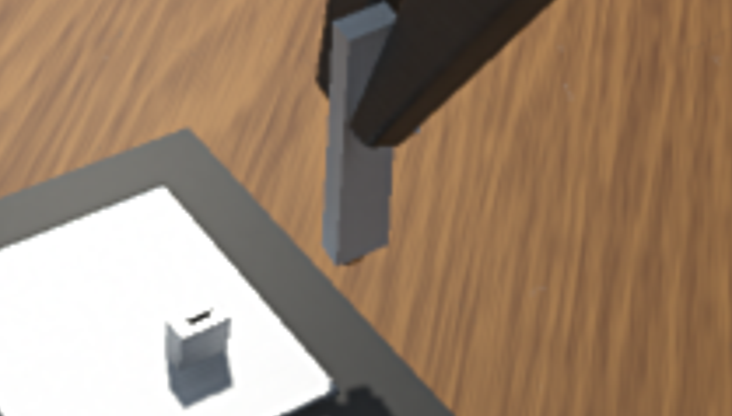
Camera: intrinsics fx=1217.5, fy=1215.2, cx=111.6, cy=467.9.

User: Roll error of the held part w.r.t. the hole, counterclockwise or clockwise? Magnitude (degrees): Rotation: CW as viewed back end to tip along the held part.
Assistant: Unclear from this view: somewhere between 22° clockwise and 14° counterclockwise. A closer look or another angle would help.
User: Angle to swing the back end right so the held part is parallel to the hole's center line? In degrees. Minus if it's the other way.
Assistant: 8
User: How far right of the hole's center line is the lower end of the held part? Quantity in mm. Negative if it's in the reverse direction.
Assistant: 27.6
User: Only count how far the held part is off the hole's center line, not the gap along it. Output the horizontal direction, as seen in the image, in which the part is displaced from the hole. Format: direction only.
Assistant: right
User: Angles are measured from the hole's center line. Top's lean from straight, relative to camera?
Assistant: 6° toward the camera.
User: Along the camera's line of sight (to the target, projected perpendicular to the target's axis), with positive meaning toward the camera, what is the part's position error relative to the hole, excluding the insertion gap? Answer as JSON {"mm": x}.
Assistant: {"mm": -17.7}
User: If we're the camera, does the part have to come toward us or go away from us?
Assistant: toward us
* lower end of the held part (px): (354, 262)
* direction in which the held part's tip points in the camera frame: [0.14, 0.50, 0.85]
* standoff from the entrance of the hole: 3.9 mm
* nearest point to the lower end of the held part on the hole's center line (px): (200, 304)
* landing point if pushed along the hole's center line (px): (350, 275)
